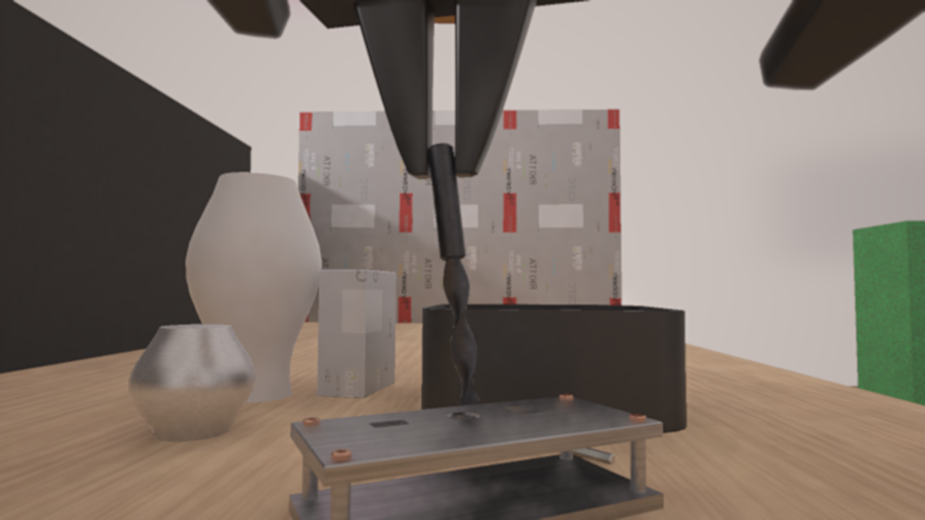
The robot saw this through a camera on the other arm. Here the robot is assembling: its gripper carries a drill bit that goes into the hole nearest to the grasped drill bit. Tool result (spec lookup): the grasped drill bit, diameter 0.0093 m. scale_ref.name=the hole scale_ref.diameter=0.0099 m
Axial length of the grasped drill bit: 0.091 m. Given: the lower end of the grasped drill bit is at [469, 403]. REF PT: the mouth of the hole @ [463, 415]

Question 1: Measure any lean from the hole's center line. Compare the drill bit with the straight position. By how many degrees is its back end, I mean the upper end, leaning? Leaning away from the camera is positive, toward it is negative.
+2°
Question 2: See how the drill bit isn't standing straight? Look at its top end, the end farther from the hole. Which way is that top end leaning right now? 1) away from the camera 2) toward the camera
1
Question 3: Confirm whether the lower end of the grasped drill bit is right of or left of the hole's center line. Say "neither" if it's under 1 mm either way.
right
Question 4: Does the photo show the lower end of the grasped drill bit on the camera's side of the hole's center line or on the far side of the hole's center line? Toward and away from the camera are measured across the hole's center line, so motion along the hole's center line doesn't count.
far side
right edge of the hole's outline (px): [477, 416]
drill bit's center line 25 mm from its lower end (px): [461, 330]
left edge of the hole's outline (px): [448, 415]
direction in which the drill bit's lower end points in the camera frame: [0.11, 0.99, -0.08]
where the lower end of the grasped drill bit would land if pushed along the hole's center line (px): [469, 413]
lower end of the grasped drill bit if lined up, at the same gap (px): [463, 405]
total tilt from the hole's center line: 7 deg
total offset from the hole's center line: 4.5 mm
